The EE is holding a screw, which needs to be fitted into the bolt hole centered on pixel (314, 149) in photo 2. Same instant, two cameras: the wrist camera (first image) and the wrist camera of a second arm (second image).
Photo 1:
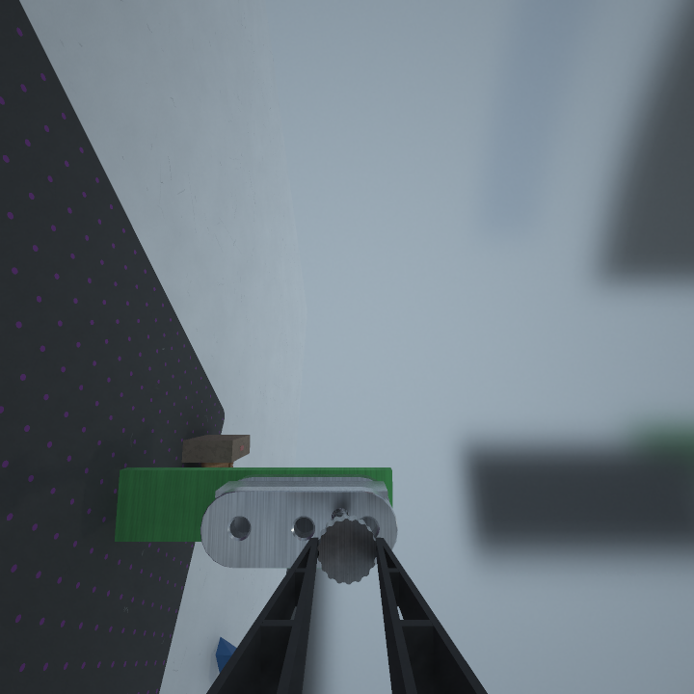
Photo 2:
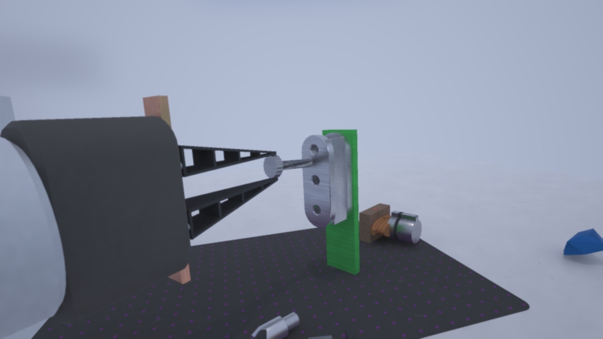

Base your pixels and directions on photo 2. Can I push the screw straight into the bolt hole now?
Not yet. Swing the screw's rear end 5° toward the bottom of the picture and 4° to the near side, pivoting on its leading end. Move the screw 10.8 mm toward the top of the picture and 7.3 mm to the near side. Then push it straight in.
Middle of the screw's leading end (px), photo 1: (340, 517)
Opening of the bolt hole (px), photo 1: (367, 528)
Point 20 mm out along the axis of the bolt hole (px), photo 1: (370, 547)
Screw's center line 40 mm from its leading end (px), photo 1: (346, 546)
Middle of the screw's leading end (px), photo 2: (309, 162)
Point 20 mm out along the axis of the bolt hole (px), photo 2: (298, 152)
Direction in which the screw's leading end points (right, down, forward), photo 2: [0.73, -0.09, 0.68]
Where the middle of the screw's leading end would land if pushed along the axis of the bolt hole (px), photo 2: (310, 162)
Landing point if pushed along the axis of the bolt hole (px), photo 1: (340, 516)
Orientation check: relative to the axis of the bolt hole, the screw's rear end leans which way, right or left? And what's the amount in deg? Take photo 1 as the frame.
Right, 4°
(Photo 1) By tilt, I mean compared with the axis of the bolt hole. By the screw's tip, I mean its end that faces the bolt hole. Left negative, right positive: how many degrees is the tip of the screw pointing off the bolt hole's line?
-4°
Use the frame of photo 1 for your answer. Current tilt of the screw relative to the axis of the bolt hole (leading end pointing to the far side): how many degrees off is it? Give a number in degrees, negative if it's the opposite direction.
5
